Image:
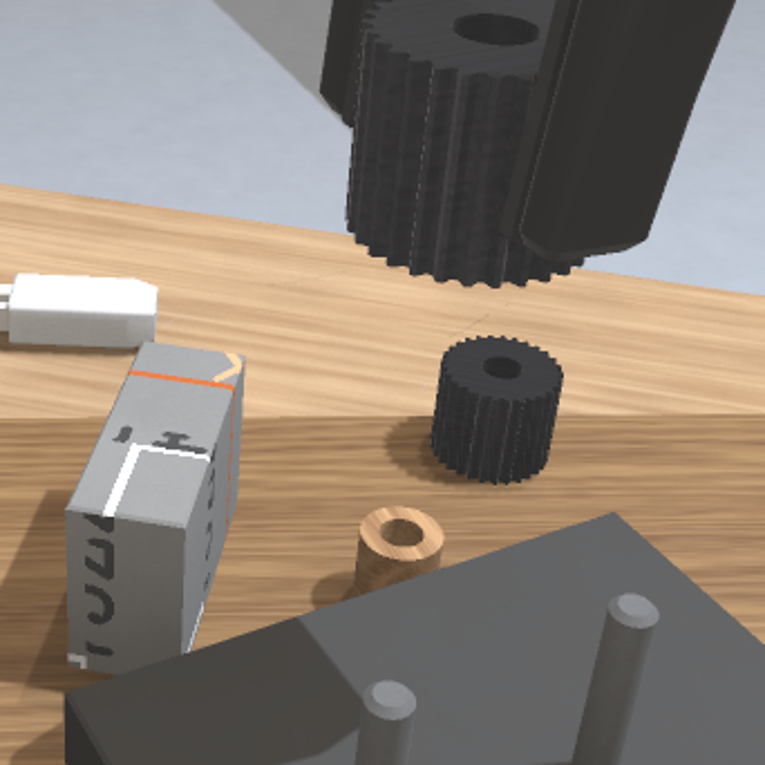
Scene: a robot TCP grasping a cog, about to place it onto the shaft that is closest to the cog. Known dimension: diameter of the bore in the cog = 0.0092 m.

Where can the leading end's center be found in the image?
(468, 227)
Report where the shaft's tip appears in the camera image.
(390, 693)
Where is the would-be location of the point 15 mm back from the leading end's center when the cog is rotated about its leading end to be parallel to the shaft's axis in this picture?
(486, 100)
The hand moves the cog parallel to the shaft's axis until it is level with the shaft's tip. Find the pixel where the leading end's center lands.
(399, 707)
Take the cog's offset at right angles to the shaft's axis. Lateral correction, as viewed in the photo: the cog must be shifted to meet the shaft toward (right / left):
Left
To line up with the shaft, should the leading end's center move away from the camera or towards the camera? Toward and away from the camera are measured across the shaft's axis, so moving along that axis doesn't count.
Away
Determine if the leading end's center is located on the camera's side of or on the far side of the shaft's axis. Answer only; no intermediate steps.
Camera's side
